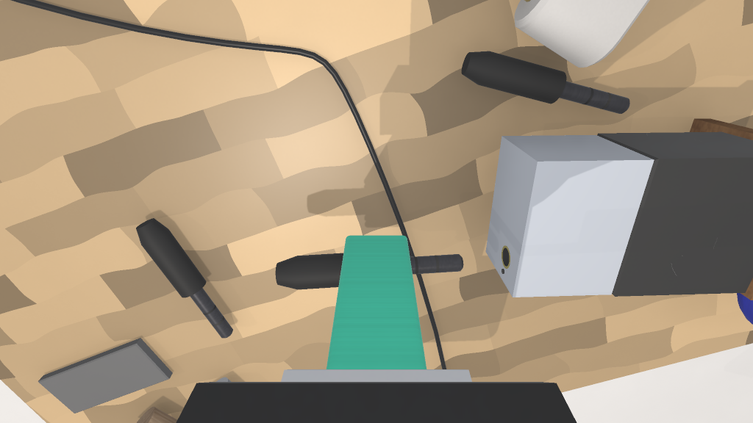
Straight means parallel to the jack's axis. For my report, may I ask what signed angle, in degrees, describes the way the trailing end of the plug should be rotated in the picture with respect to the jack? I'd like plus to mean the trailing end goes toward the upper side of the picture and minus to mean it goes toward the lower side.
+2°
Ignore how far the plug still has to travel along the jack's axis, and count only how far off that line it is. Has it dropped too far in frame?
Yes
